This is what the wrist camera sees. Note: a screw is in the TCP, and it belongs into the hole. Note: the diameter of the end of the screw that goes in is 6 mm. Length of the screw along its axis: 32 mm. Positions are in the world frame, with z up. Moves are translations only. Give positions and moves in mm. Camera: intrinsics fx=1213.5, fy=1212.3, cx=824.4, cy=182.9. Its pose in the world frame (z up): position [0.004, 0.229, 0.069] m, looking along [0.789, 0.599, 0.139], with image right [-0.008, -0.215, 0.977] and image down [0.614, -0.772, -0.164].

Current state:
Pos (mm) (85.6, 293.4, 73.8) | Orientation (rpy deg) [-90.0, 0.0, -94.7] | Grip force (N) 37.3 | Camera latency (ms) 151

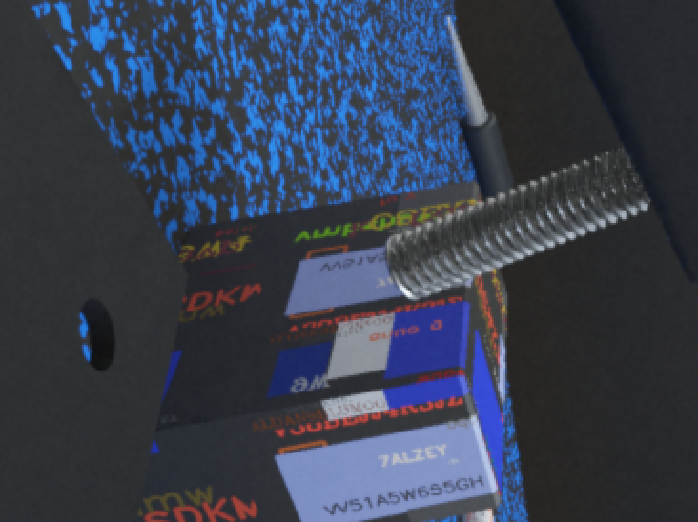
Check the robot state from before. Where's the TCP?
(85.6, 293.4, 73.8)
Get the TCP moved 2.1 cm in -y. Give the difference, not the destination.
(0.0, -21.0, 0.0)
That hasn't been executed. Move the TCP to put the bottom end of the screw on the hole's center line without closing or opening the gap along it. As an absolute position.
(89.2, 294.6, 73.8)
